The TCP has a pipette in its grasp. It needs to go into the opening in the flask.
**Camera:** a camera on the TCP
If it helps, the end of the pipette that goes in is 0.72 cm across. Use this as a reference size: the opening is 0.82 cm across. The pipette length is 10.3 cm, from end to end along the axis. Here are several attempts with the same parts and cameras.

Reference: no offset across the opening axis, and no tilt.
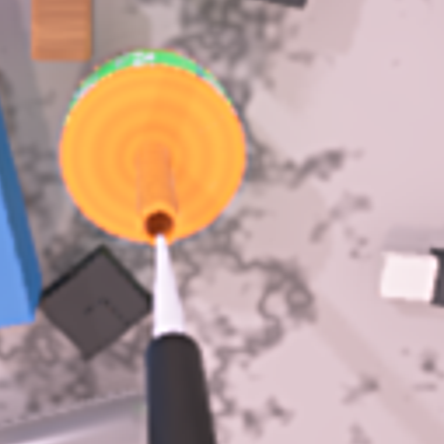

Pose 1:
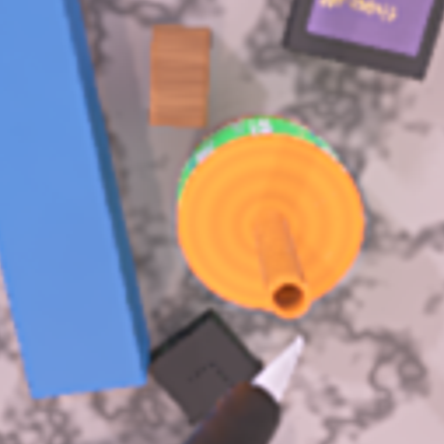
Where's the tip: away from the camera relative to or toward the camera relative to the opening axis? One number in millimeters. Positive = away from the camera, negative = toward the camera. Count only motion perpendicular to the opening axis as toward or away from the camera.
3.7
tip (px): (301, 340)
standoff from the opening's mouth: 16.7 mm

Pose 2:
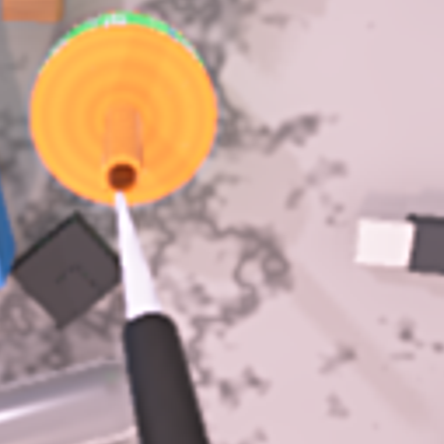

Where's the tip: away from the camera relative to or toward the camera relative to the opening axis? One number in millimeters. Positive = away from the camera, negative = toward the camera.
1.5
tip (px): (119, 195)

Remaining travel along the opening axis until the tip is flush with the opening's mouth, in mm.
Unclear from this far: about 1 to 24 mm. A closer look would settle it.

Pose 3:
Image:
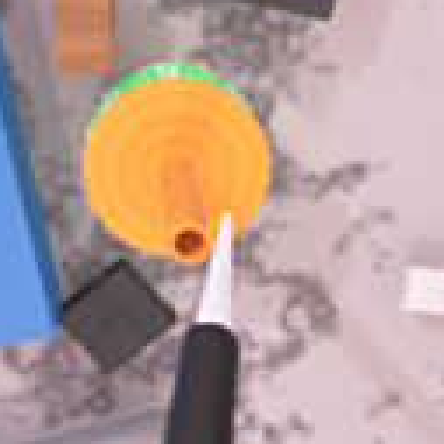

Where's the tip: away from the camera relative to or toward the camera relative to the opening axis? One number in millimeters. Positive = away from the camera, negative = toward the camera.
-7.5
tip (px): (227, 216)
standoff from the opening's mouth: 6.5 mm

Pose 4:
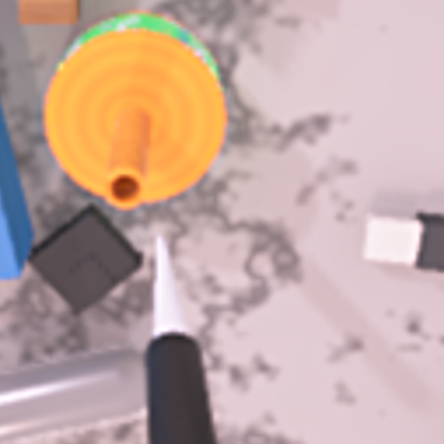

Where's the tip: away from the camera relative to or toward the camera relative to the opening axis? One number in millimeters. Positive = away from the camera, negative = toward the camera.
5.4
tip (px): (160, 238)
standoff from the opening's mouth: 16.5 mm
